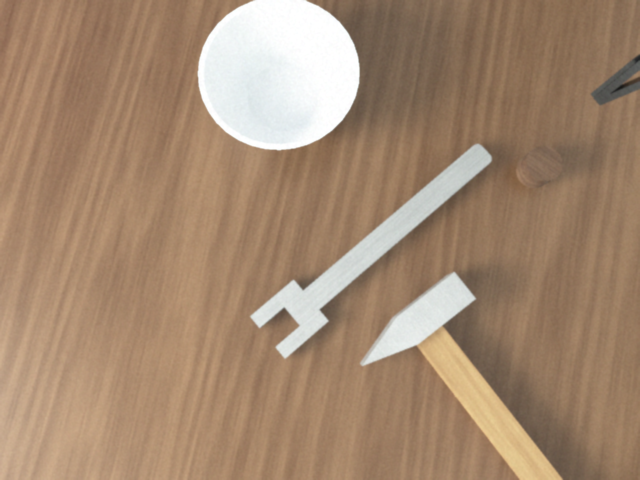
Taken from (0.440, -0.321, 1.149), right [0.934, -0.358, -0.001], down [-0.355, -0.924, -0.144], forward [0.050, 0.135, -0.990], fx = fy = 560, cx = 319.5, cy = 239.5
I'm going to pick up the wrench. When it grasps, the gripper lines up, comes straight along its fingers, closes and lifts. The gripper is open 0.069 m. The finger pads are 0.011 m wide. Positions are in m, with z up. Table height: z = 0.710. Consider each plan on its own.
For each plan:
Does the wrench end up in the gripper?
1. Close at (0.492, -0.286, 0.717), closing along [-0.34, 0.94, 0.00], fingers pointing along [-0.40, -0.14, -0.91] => Yes
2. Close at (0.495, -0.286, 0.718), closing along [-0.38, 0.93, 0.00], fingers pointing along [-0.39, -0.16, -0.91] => Yes
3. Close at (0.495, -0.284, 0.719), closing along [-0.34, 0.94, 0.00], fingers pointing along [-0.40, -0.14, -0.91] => Yes
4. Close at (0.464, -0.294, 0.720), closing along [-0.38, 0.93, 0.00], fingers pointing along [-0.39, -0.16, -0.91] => Yes
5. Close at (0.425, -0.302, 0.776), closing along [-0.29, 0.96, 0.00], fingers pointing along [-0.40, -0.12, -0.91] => No
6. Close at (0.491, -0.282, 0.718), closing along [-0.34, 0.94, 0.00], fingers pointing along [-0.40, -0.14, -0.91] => Yes
